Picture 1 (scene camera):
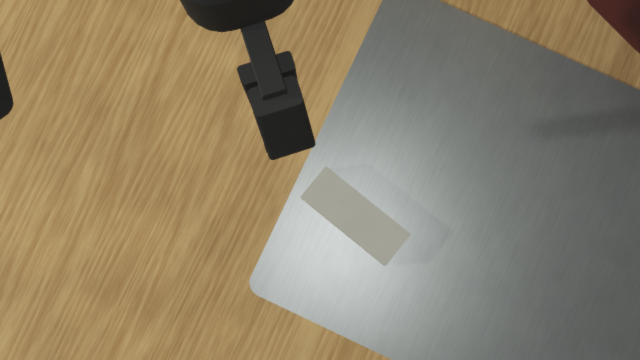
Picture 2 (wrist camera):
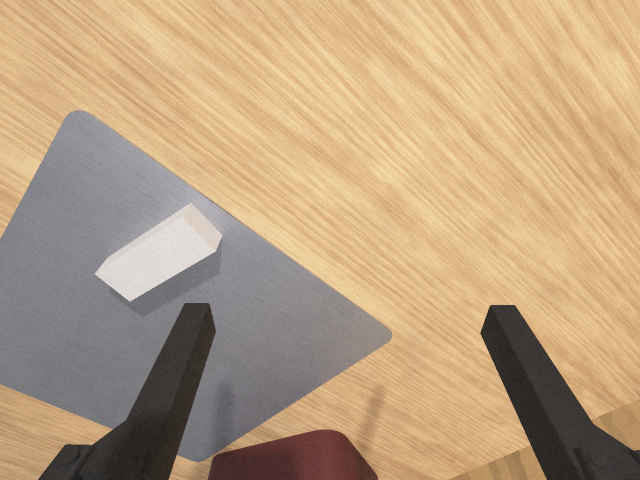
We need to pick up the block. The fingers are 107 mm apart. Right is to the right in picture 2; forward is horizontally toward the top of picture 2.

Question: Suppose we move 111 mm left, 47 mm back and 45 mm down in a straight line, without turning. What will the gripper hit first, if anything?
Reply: Nothing
